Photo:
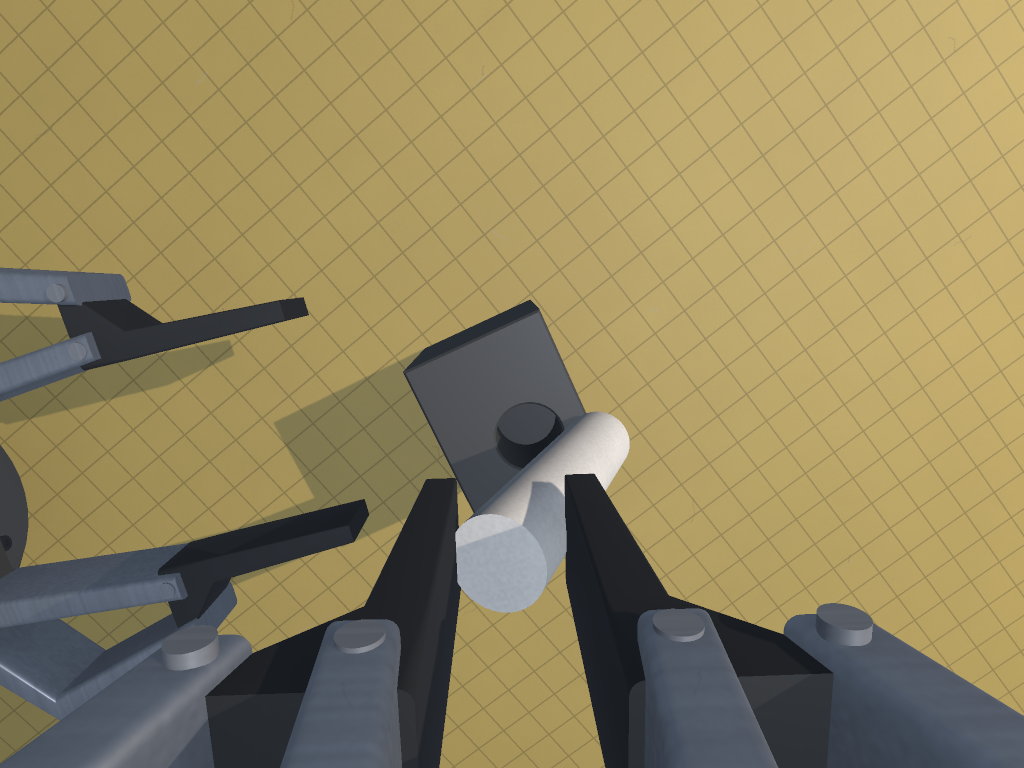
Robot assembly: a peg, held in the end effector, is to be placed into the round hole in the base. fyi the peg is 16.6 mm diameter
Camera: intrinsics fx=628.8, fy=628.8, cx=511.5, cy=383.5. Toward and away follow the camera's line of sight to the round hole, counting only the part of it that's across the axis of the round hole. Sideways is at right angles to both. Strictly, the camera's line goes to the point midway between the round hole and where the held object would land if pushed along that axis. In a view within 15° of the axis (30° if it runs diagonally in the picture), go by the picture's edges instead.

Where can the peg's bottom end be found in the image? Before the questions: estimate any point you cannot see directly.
(598, 442)
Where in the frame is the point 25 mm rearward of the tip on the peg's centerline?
(574, 470)
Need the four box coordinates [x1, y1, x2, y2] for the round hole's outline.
[495, 404, 563, 469]
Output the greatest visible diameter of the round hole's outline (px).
67
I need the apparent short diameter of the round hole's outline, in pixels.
65
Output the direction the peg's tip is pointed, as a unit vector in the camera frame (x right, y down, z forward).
[0.35, -0.18, 0.92]
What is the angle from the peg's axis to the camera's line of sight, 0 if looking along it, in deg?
20.1
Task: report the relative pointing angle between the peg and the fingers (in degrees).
21.4
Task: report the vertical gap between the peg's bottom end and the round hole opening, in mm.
4
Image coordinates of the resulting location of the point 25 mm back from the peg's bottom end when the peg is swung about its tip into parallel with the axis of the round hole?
(615, 472)
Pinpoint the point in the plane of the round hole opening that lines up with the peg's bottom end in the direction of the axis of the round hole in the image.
(596, 437)
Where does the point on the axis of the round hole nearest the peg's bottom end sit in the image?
(530, 441)
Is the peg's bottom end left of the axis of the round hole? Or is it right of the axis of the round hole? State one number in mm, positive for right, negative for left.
17
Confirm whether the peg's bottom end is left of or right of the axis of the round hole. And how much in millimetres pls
17 mm right
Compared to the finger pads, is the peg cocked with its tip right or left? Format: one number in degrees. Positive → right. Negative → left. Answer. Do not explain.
21.4
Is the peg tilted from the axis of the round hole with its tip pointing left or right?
right
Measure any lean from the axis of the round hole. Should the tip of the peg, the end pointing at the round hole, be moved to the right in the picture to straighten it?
No
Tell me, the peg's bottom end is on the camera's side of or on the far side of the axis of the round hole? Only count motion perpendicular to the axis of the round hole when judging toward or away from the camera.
far side
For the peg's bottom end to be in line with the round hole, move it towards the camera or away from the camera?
towards
